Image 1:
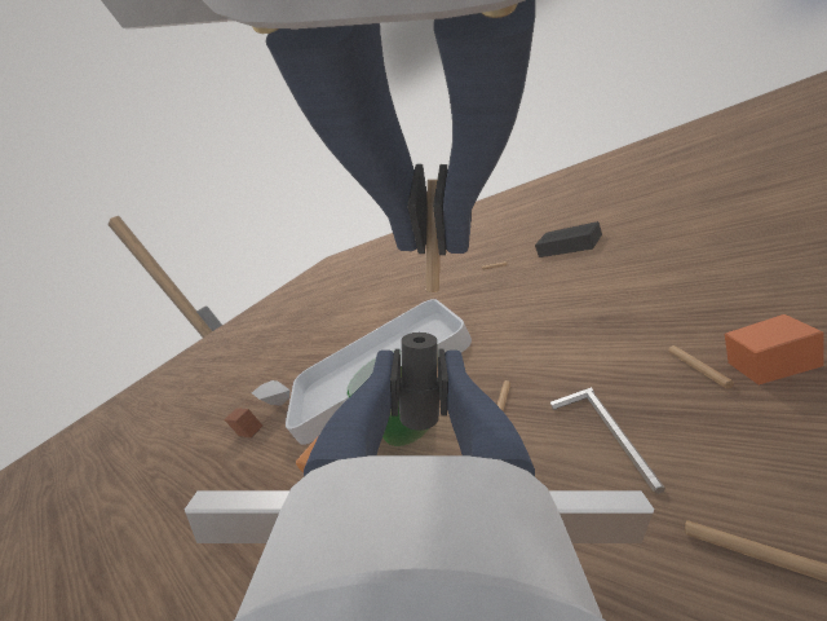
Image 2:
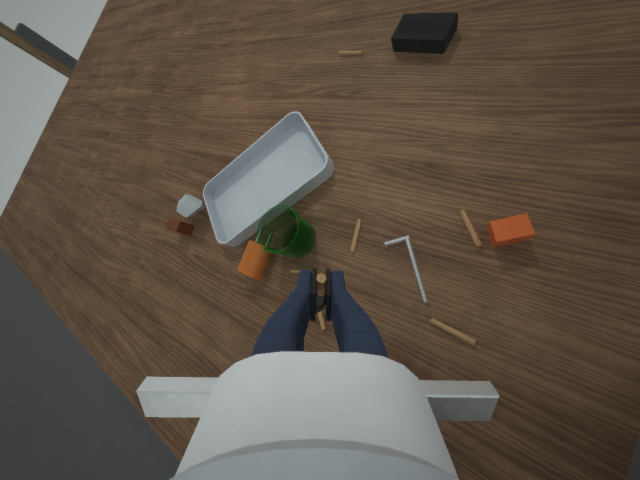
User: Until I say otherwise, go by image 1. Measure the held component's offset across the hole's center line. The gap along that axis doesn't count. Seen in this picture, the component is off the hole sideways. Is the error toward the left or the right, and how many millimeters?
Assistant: Toward the right, 5.0 mm
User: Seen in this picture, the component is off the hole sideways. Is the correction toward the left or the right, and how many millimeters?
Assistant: Toward the left, 5.0 mm
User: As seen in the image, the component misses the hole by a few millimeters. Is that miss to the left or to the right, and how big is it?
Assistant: To the right, 5.0 mm
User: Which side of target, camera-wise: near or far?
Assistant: Near.
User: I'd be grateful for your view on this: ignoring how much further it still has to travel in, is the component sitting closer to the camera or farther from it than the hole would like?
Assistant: closer
